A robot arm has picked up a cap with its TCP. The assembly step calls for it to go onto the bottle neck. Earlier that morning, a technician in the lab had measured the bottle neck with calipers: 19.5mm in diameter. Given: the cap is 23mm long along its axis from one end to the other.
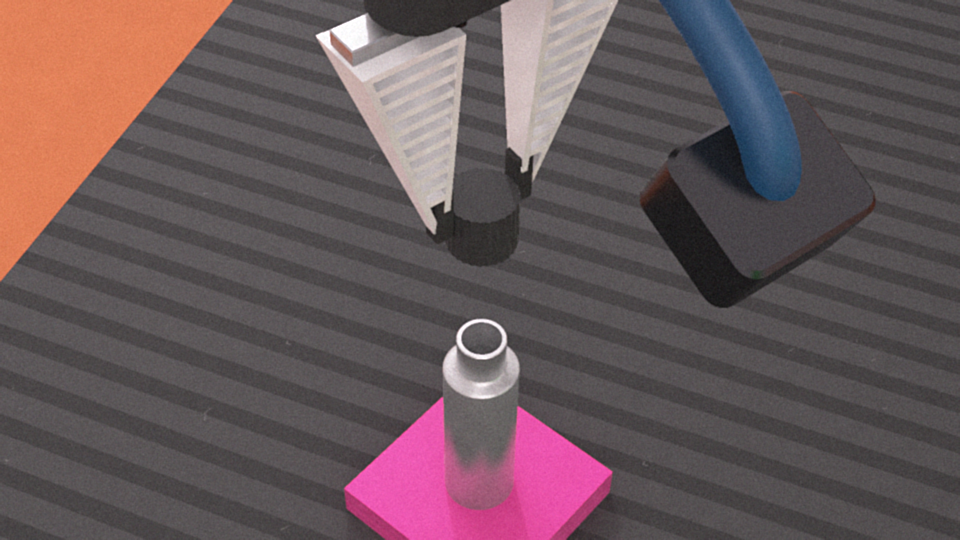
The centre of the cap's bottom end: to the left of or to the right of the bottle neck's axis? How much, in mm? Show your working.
Bottom at (481, 239), bottle neck at (481, 338)
Gap along the axis ≈ 55.7 mm
Pushed straight on, it lands at (480, 336)
Its miss has a component of 1.6 px to the left
Scale that way ≈ 2.6 px/mm
Offset = 1.6 / 2.6 = 0.6 mm
Answer: Left, 0.6 mm
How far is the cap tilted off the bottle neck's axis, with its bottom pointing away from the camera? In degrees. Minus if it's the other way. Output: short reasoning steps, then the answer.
If it were straight, the cap would be seen about 42° from end-on
It's seen about 42° from end-on
Its back end leans 42 - 42 = 0°
Answer: 0
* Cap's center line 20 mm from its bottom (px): (482, 200)
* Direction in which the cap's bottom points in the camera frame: [-0.01, 0.65, 0.76]
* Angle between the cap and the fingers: 1°
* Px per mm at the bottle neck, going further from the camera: 2.1
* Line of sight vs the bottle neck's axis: 38°
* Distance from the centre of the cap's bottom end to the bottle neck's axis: 1.2 mm
